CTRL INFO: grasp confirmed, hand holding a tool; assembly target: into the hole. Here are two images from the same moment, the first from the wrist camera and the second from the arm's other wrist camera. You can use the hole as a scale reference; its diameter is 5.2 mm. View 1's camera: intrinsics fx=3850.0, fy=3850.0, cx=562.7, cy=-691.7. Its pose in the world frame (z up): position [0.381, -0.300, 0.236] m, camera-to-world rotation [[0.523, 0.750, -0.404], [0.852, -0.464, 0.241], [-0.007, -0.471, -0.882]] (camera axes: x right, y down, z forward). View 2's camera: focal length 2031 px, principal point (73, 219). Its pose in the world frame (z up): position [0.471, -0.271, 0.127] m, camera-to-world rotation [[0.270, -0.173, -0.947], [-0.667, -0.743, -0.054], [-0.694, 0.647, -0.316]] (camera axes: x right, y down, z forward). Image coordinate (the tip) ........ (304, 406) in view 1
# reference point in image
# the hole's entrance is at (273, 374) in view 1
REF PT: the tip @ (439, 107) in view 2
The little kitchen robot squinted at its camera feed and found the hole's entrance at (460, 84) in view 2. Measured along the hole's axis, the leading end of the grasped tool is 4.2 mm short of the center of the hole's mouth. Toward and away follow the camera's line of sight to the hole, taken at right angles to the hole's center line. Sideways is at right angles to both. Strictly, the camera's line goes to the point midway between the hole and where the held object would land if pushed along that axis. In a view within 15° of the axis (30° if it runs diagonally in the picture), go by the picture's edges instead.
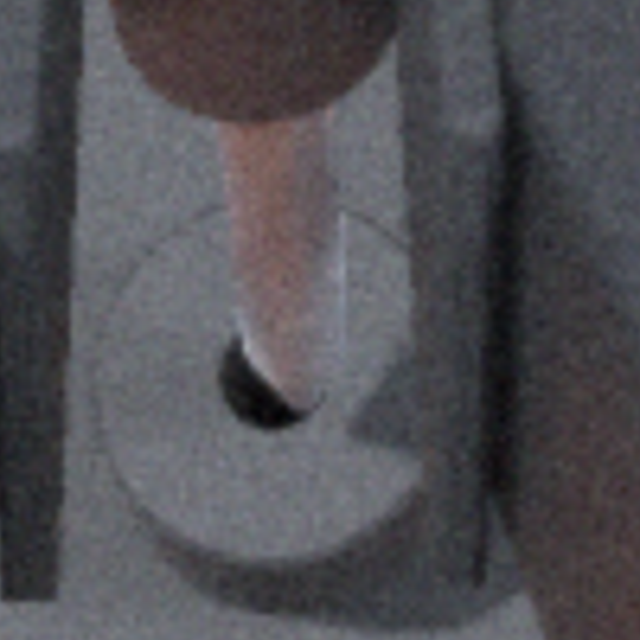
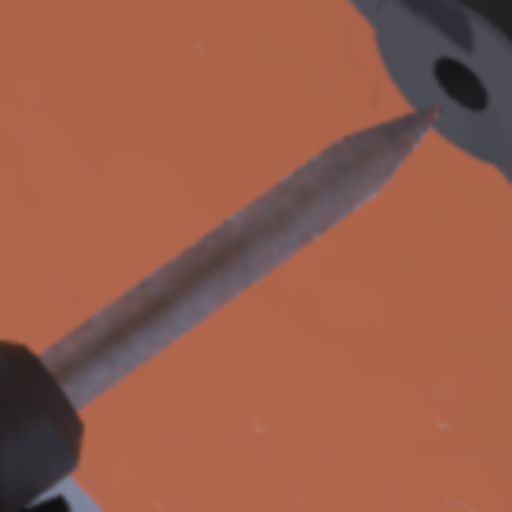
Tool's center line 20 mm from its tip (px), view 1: (281, 196)
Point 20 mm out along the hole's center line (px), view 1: (239, 267)
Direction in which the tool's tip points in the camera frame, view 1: [0.00, 0.65, 0.76]
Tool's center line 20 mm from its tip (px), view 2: (217, 267)
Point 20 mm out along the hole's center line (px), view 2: (281, 260)
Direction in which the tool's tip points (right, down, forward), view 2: [0.81, -0.57, 0.14]
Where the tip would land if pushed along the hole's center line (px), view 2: (476, 71)
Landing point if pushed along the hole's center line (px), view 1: (310, 426)
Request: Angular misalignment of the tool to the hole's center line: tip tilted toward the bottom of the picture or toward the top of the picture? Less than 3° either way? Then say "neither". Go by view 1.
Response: Down
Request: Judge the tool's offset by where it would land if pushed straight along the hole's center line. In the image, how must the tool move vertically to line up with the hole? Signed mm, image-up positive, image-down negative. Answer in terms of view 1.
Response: +2.4 mm
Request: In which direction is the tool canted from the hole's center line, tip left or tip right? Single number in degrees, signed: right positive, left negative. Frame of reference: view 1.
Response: 0
